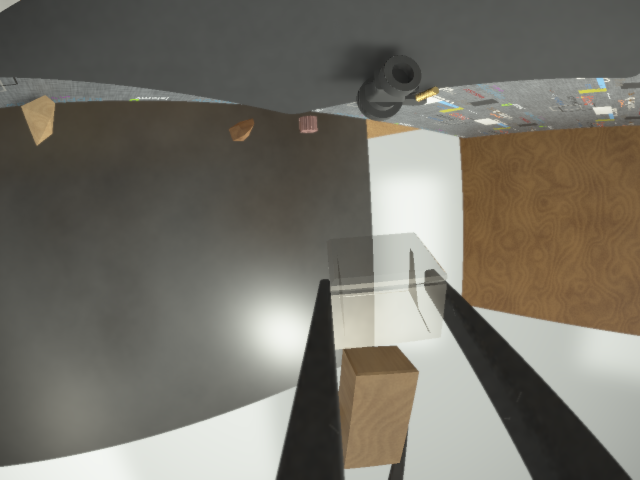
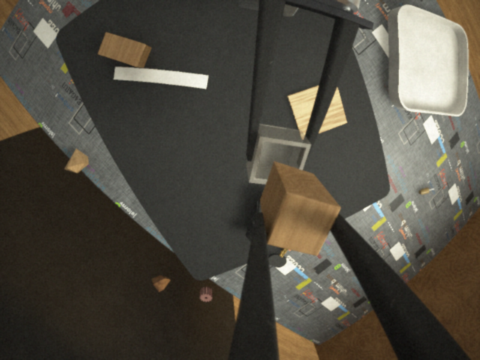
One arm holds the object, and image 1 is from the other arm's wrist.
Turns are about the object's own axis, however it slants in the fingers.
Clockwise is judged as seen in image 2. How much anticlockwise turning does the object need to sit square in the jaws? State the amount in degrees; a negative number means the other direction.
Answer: 22.6
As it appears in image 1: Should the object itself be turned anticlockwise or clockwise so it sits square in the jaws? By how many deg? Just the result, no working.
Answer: 22.6° clockwise
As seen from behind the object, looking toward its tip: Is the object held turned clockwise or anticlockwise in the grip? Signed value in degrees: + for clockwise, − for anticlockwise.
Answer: 22.6
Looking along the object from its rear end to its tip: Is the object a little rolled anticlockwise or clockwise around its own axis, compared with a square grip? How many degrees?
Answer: 22.6° clockwise
